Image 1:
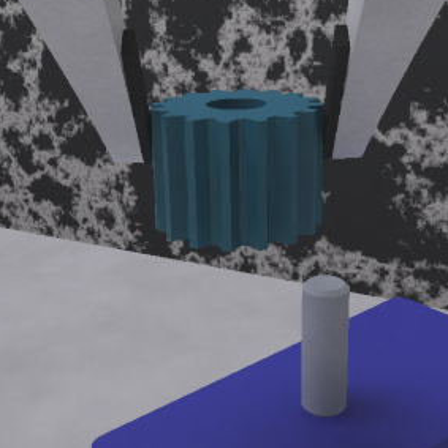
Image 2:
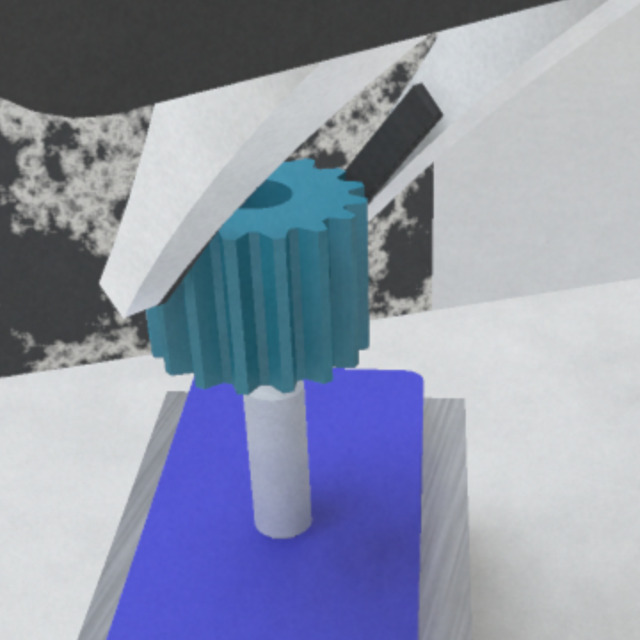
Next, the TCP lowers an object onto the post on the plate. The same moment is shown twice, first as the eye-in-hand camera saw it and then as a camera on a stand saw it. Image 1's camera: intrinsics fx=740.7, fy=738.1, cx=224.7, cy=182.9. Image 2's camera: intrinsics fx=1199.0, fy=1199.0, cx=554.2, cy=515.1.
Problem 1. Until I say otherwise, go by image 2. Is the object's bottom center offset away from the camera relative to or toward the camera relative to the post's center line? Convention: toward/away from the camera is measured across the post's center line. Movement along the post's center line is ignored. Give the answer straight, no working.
Toward

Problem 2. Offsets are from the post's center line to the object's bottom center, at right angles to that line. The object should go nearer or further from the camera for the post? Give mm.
Further, 29.5 mm.

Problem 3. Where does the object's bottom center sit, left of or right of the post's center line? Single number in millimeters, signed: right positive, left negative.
-1.3
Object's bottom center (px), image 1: [238, 220]
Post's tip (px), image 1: [325, 282]
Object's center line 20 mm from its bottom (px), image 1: [236, 123]
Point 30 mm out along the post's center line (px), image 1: [327, 160]
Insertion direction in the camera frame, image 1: [0.02, 0.96, 0.29]
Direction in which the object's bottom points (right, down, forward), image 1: [0.02, 0.96, 0.29]
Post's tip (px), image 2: [273, 379]
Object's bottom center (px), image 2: [262, 340]
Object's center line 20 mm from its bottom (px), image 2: [253, 218]
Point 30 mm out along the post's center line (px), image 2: [262, 227]
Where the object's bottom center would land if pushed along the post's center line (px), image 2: [272, 468]
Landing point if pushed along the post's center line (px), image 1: [240, 327]
